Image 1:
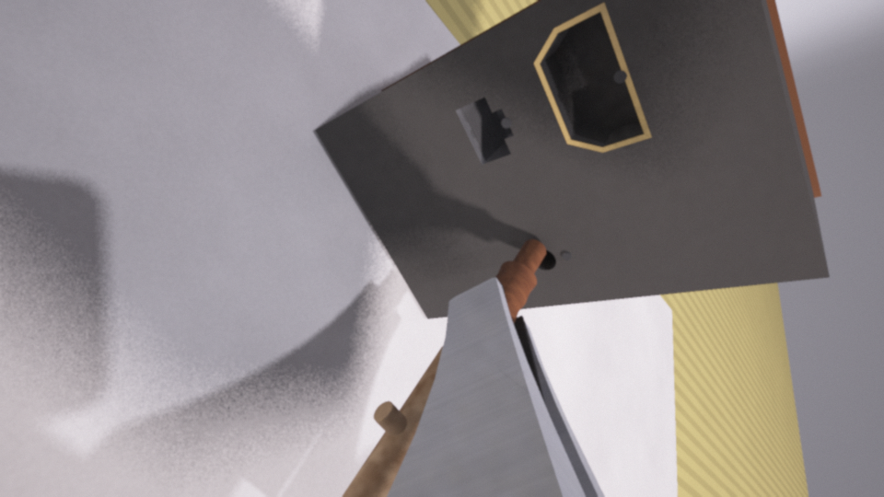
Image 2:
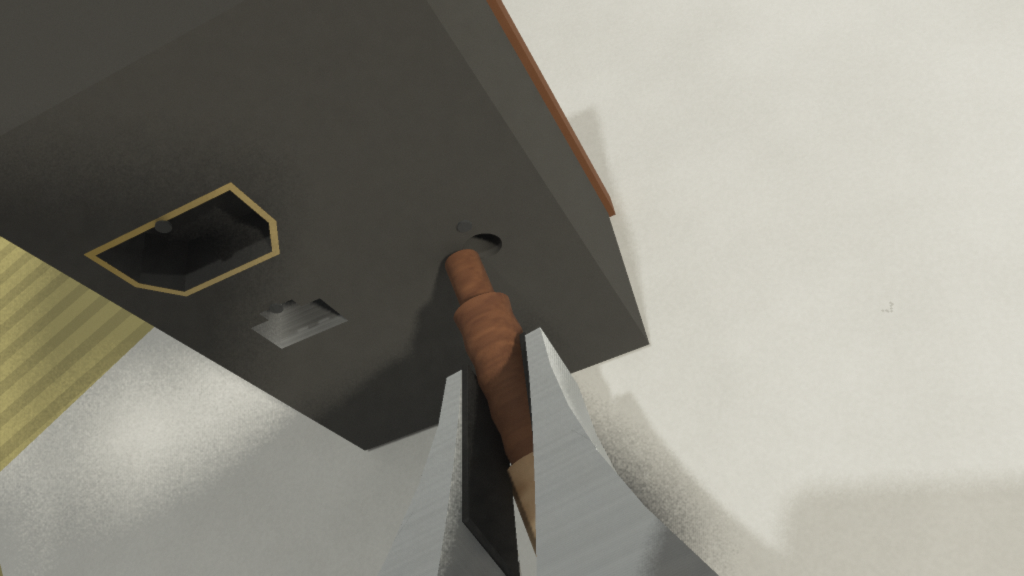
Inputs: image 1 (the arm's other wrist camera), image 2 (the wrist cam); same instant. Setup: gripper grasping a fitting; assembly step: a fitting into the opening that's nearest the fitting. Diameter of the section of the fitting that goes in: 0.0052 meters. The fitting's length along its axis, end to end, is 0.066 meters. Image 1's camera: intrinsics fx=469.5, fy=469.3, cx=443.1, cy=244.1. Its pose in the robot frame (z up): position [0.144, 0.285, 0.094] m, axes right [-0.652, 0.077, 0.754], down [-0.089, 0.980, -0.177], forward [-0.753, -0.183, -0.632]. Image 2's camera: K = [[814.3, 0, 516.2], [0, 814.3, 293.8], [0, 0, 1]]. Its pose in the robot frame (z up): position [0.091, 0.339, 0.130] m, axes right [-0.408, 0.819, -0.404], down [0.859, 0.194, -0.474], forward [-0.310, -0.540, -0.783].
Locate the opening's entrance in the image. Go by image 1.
(543, 259)

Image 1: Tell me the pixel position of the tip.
(535, 247)

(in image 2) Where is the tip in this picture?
(461, 259)

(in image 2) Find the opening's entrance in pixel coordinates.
(482, 246)

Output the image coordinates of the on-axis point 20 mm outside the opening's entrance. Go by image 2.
(505, 365)

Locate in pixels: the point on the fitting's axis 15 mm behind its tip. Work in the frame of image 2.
(497, 347)

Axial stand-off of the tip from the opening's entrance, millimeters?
1 mm

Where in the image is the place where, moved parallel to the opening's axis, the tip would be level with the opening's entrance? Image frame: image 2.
(460, 256)

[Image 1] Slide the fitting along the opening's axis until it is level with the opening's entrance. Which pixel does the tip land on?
(536, 246)

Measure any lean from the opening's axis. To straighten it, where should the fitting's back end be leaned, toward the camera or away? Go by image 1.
It should be leaned toward the camera.

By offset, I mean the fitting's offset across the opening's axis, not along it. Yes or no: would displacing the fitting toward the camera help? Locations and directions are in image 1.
No

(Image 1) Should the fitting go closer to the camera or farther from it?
Farther

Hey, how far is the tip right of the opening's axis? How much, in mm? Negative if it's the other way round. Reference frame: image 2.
-3
